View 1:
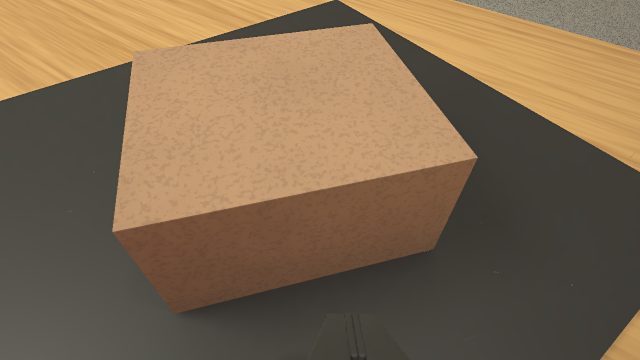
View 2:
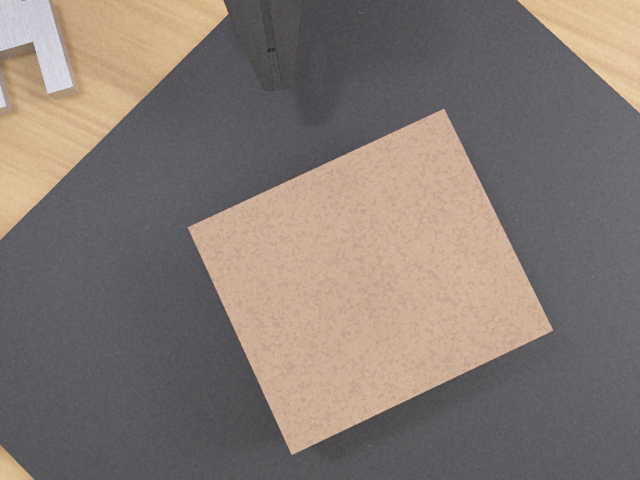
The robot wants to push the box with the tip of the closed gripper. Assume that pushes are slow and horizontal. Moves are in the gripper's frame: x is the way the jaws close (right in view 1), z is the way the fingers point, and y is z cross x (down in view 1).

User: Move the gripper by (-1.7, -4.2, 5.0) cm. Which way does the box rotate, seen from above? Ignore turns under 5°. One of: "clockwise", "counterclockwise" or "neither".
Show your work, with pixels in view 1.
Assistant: The push goes from (351, 321) to (300, 157).
In view 1, it goes mostly up.
The center of mass is at (285, 151). Projected to the push's height, it's at (281, 110).
The push's line passes through the center of mass.
Pushing up, through the center of mass, slides it with almost no turn.
Answer: neither

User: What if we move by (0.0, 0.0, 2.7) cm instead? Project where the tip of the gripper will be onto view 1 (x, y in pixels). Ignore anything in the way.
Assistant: (344, 279)

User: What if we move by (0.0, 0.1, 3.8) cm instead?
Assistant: (342, 270)
